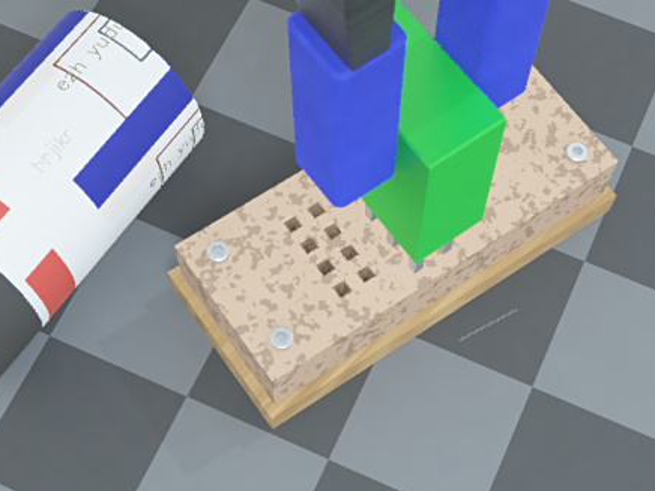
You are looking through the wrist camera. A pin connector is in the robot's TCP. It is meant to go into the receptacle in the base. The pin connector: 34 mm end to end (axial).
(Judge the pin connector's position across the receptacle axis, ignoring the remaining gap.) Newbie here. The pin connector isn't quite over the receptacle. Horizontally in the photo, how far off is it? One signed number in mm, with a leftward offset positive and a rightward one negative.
-10.3 mm
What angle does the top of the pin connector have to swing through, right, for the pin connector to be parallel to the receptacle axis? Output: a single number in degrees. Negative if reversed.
1
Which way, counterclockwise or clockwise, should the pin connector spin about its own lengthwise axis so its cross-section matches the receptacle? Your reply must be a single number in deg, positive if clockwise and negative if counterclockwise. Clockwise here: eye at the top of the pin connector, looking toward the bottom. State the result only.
1
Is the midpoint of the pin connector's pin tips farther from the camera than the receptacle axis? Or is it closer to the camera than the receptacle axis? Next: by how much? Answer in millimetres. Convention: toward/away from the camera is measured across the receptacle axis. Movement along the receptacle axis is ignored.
12.5 mm closer
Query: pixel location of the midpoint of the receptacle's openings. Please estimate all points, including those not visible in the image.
[329, 248]
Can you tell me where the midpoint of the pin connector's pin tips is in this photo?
[397, 218]
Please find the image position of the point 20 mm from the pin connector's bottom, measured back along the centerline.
[404, 143]
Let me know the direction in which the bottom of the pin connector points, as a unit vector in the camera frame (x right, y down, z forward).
[0.00, 0.36, 0.93]
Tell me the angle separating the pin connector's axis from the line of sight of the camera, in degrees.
28
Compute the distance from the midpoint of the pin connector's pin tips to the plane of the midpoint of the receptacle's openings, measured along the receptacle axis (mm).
35.9
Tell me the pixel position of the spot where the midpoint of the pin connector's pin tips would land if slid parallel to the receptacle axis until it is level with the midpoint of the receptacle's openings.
[381, 318]
